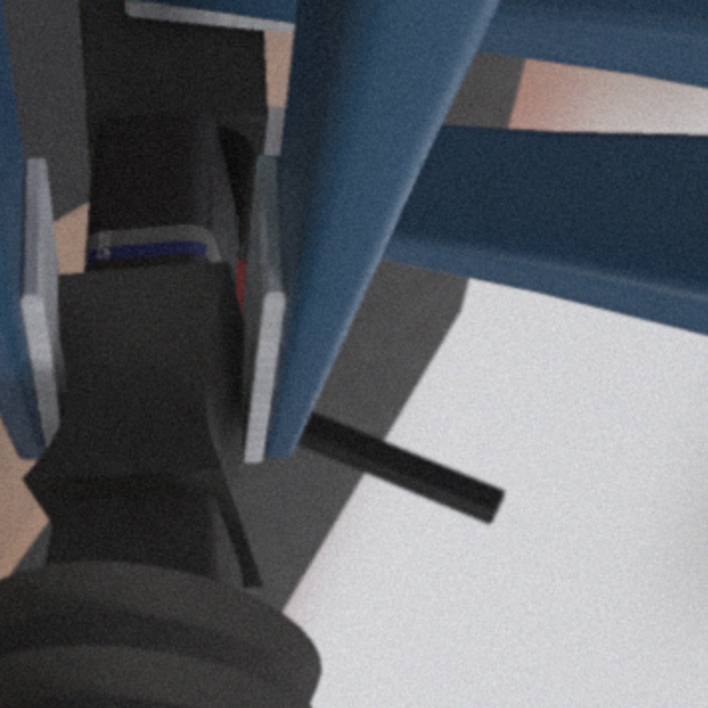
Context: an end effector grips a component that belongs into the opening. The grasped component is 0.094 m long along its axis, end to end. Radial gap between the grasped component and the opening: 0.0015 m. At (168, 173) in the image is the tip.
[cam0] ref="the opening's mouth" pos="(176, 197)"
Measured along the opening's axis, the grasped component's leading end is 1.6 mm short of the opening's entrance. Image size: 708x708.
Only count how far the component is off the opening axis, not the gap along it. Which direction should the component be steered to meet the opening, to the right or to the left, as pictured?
It should be steered to the right.
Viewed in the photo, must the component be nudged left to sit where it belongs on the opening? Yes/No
No
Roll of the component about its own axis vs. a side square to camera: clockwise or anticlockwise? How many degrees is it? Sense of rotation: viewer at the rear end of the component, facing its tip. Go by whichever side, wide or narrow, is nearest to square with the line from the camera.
12° anticlockwise
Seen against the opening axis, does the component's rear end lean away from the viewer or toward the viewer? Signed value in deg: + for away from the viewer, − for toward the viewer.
0
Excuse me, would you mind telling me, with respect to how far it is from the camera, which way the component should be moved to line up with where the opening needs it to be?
Farther from the camera
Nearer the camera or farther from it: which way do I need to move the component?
Farther from it.
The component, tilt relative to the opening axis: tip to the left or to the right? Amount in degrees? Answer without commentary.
3° right
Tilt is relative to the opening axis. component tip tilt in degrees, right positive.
3
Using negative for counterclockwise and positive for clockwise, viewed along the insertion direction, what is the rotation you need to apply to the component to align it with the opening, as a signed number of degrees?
+11°
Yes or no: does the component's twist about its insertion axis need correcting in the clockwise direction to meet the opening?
Yes
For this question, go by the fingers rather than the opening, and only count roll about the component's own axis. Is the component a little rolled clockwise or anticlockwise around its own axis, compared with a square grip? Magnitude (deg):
11° anticlockwise
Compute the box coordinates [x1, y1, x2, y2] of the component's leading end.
[92, 107, 237, 229]
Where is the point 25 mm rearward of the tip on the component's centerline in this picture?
(160, 361)
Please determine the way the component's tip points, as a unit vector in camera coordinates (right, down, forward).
[0.04, -0.95, 0.32]
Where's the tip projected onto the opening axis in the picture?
(176, 208)
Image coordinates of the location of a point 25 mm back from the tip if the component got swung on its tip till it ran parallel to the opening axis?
(171, 361)
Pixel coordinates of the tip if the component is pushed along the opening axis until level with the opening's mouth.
(168, 161)
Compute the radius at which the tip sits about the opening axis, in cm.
0.7
